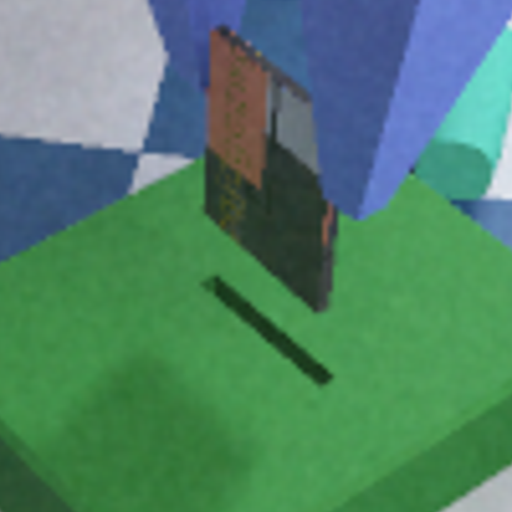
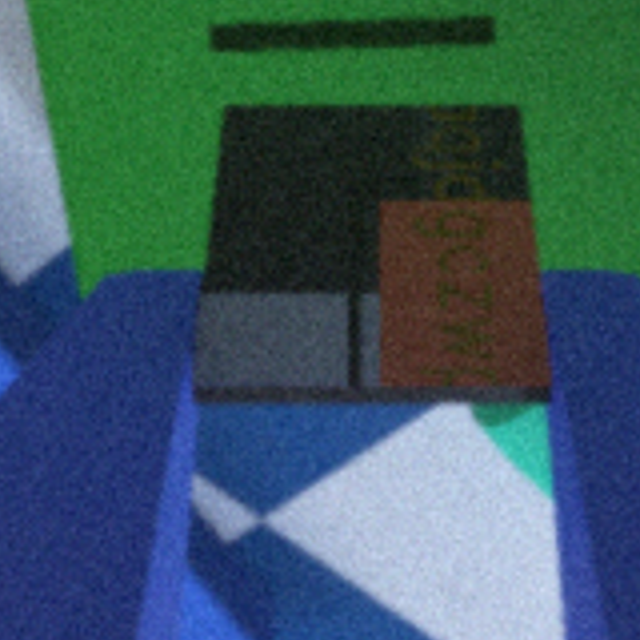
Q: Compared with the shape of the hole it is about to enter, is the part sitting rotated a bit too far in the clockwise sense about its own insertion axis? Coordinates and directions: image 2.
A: Yes
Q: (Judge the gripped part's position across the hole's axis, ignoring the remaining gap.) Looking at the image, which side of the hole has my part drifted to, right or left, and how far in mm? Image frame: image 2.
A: Right, 1.7 mm
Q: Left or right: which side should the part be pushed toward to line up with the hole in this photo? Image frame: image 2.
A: left
